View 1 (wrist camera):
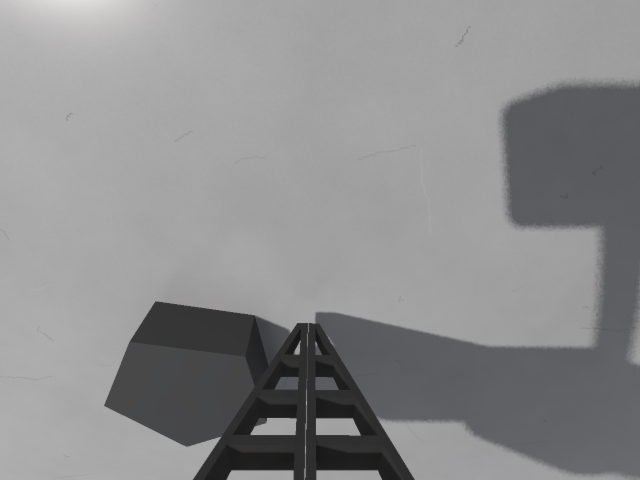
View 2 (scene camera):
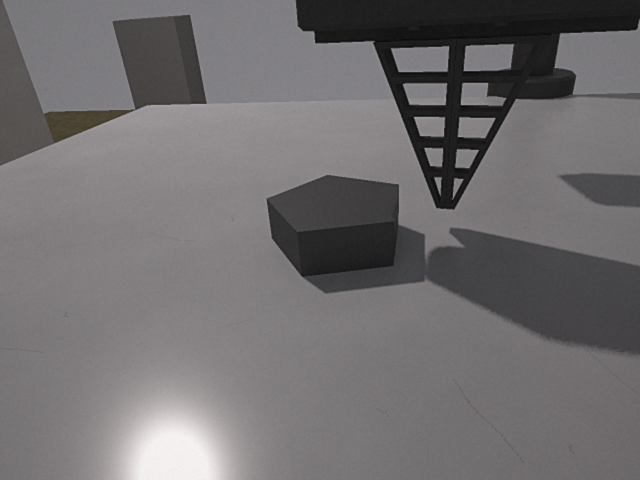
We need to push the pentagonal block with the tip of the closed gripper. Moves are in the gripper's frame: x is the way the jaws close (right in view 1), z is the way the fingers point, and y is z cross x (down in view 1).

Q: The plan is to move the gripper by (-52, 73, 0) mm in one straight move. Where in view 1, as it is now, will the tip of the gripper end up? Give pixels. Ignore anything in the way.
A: (204, 432)

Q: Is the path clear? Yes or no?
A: No
